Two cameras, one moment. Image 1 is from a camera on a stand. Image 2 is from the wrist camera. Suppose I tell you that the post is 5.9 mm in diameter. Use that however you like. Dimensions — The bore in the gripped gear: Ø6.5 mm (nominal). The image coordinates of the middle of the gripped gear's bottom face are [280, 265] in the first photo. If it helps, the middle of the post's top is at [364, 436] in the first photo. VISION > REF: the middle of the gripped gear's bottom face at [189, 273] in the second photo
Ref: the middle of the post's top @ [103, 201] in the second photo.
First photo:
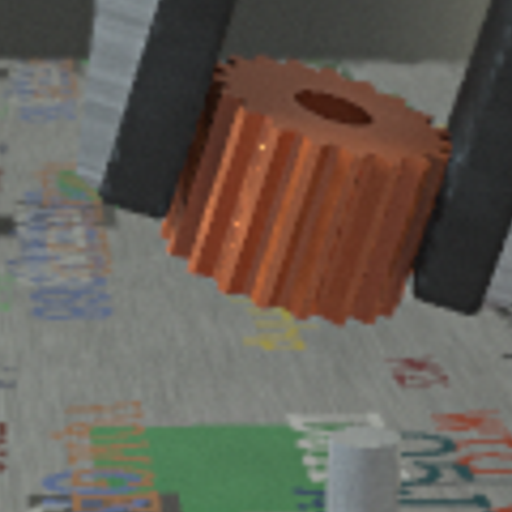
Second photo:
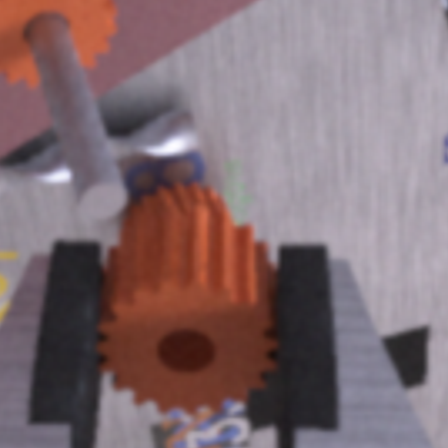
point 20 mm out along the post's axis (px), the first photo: [371, 193]
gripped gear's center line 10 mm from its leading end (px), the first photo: [318, 152]
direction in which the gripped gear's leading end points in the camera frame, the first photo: [-0.30, 0.89, 0.35]
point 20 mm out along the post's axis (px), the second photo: [142, 321]
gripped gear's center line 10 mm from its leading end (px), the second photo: [187, 328]
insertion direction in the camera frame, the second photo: [-0.24, -0.73, 0.64]
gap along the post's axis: 13.9 mm
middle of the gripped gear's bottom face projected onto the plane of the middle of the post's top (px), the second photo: [159, 192]
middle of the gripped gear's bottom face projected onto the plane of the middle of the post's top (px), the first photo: [276, 434]
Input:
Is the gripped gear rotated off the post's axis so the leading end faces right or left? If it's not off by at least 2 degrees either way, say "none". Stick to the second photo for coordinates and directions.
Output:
right
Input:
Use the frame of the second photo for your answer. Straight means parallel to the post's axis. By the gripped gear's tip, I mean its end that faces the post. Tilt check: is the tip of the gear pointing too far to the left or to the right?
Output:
right
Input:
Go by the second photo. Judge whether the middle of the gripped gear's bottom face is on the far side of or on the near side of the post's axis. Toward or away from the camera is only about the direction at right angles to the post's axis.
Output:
far side
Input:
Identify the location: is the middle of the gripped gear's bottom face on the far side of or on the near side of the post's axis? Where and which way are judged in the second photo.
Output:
far side
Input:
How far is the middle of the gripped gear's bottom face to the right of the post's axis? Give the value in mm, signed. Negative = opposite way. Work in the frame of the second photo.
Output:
+6.9
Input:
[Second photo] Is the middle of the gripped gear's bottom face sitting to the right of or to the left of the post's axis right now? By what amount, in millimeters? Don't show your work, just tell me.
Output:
6.9 mm right
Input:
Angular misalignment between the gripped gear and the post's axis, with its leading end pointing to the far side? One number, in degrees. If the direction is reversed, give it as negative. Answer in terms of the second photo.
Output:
+12
